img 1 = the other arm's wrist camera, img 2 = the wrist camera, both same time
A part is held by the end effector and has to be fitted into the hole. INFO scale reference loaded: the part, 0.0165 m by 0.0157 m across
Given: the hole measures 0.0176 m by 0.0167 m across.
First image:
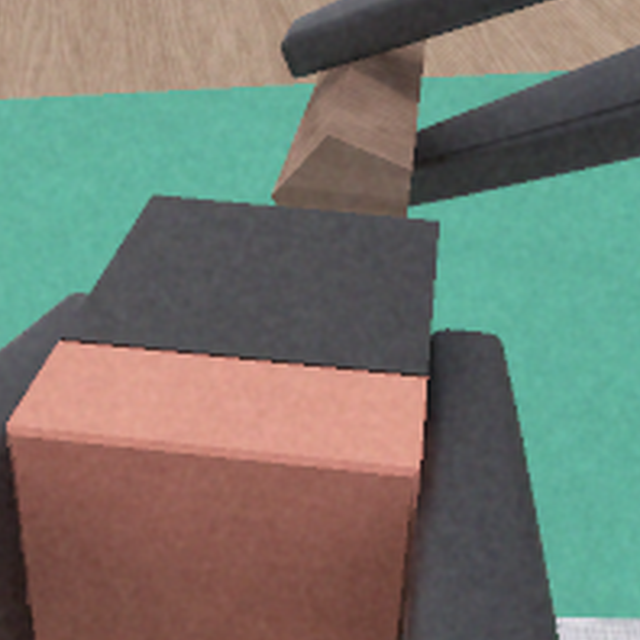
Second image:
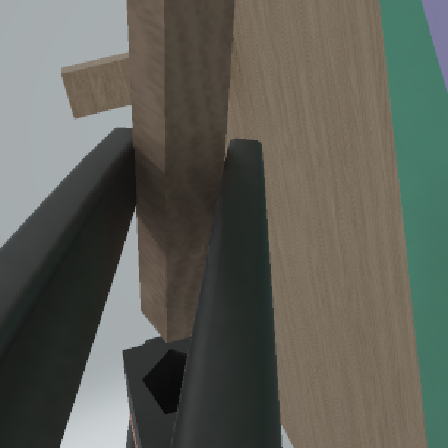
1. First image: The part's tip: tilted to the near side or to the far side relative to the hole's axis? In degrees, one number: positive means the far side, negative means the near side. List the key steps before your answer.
Tip at (346, 204)
50 mm back along its center line: (375, 78)
If it were straight, that would be at (381, 69)
The difference has a component of 10.1 px to the far side
At about 6.26 px/mm, that's 10.1 / 6.26 = 1.6 mm
Its back end leans asin(1.6 / 50) = 2° that way, so its tip points to the near side
Final answer: -2

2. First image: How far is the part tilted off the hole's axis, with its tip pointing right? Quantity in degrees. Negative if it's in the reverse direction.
0
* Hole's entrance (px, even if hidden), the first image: (291, 326)
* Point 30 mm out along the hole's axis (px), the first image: (330, 194)
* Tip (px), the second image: (180, 310)
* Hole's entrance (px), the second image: (179, 379)
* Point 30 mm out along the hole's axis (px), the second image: (176, 298)
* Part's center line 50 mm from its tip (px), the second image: (183, 107)
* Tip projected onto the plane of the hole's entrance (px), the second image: (182, 386)
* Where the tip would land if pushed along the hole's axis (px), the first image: (313, 332)

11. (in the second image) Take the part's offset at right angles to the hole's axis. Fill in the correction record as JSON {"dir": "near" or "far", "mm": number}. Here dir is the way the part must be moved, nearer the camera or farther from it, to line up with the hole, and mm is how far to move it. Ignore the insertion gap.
{"dir": "far", "mm": 1.9}

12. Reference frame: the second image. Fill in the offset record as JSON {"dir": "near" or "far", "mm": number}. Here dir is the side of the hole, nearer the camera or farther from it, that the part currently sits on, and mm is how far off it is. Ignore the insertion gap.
{"dir": "near", "mm": 1.9}

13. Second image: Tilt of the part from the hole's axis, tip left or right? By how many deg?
Left, 1°
